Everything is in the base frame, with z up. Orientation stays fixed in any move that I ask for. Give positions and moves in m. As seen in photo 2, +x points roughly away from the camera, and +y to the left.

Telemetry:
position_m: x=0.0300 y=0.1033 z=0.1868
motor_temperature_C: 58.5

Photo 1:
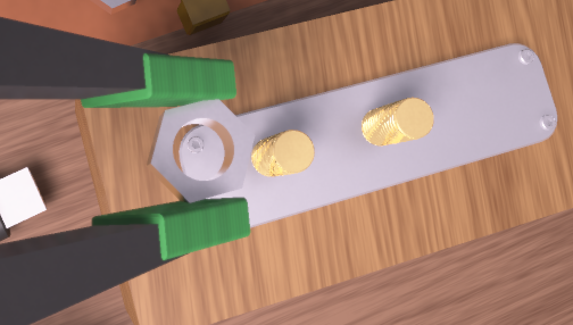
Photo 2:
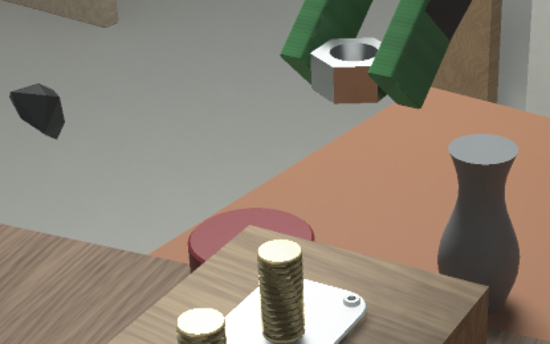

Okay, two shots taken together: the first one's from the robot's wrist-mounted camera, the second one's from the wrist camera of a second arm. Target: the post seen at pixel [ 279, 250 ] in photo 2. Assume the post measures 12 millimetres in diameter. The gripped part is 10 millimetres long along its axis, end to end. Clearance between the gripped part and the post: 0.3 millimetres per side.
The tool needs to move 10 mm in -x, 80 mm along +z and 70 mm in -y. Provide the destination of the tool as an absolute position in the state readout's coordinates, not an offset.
x=0.0200 y=0.0333 z=0.2668

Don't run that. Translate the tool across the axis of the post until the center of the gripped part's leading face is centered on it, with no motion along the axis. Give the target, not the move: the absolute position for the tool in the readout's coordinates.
x=0.0029 y=0.1209 z=0.1868
